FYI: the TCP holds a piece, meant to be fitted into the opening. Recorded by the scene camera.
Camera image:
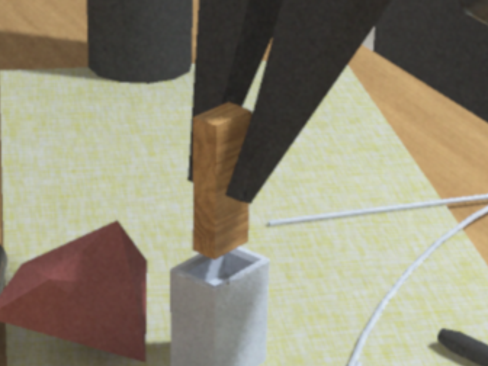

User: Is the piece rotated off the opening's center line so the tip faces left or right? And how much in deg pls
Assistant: 0 deg
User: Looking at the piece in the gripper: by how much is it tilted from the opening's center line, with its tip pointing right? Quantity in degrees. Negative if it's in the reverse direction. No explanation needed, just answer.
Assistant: 0
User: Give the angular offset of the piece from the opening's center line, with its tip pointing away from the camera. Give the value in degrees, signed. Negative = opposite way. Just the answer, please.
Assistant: 0
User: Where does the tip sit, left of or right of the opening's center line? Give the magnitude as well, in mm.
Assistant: Right, 0.1 mm
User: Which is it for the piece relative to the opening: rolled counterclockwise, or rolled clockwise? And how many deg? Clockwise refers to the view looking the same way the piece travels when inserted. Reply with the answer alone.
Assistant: 0 deg
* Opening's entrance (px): (220, 264)
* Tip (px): (220, 246)
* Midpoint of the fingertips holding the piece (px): (218, 192)
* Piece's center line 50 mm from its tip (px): (222, 116)
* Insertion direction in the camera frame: [-0.05, 0.89, 0.45]
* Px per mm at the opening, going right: 2.8
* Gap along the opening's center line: 7.4 mm
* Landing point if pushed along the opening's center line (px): (220, 264)
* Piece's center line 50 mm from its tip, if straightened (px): (222, 116)
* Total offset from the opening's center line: 0.1 mm
